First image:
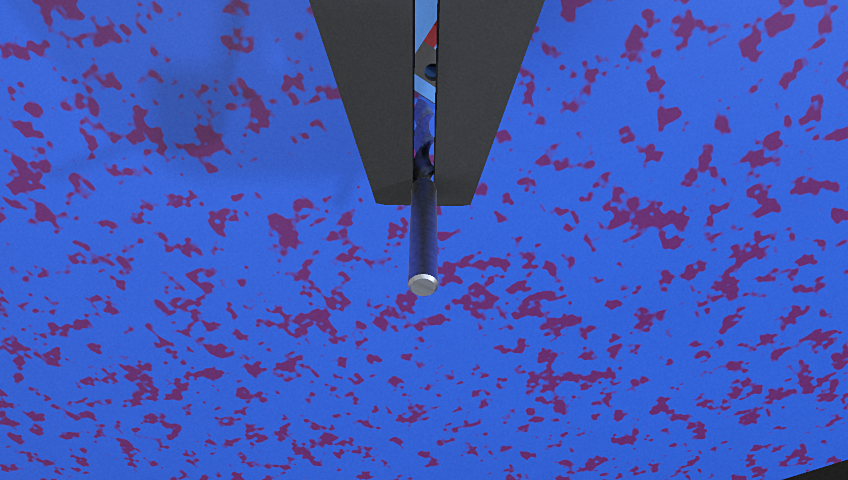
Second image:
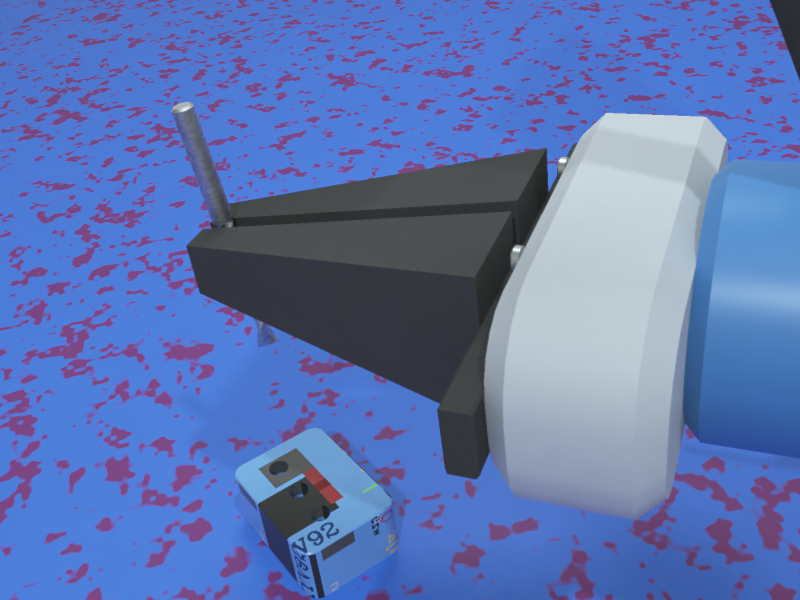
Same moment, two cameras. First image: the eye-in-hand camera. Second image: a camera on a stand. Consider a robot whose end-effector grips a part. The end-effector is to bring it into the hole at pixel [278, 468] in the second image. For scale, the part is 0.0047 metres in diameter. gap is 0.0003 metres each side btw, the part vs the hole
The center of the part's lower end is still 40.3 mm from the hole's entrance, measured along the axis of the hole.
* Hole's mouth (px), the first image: (433, 72)
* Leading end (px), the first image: (424, 106)
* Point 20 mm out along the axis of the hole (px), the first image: (433, 93)
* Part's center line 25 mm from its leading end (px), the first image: (423, 163)
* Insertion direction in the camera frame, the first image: [0.01, -0.53, 0.85]
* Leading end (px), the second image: (267, 343)
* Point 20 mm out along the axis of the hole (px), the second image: (265, 410)
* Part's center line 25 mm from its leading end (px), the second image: (235, 253)
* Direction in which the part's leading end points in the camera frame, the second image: [0.22, 0.82, 0.53]
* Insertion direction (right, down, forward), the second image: [0.10, 0.81, 0.57]
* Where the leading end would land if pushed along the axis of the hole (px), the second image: (294, 464)
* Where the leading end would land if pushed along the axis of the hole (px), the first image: (425, 60)

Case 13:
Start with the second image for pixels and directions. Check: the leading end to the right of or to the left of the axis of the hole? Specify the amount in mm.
4.2 mm right

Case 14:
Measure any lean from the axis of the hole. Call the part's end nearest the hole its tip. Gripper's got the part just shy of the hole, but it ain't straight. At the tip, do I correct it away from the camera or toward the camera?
Away

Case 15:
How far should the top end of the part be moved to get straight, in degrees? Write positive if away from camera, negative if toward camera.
-4.2°

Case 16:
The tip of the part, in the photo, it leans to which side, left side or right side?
right

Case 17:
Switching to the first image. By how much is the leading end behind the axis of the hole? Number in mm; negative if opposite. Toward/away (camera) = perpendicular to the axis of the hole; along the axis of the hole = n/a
-3.5

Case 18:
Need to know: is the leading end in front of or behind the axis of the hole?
In front
